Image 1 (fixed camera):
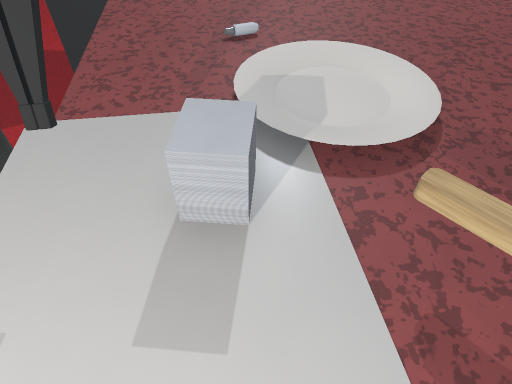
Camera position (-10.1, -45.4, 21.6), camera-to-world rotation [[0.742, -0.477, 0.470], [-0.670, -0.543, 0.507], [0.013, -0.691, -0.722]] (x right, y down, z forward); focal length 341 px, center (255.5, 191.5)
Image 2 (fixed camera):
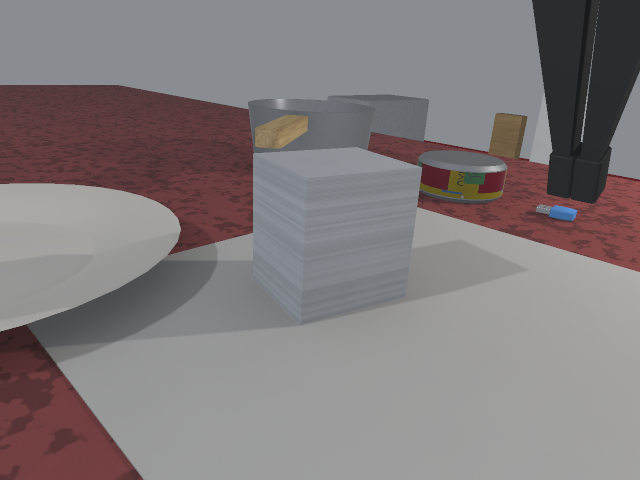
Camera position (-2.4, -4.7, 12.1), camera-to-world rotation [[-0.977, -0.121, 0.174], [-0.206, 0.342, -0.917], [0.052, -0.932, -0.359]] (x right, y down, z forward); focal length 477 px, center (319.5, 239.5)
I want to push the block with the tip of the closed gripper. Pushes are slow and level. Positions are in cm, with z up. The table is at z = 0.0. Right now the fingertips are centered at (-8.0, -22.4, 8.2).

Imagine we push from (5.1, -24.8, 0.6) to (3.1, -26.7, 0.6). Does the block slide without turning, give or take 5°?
Yes.
